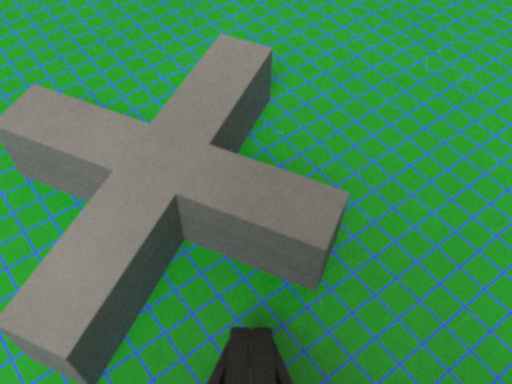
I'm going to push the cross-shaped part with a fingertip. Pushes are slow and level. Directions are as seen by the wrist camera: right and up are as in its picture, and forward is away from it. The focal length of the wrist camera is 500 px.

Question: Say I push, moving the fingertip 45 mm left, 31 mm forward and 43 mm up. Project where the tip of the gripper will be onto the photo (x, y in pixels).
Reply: (117, 183)

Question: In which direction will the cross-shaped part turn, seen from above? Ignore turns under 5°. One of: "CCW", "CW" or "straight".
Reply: CW

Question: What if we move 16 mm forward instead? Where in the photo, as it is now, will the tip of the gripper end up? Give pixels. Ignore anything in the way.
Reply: (251, 324)
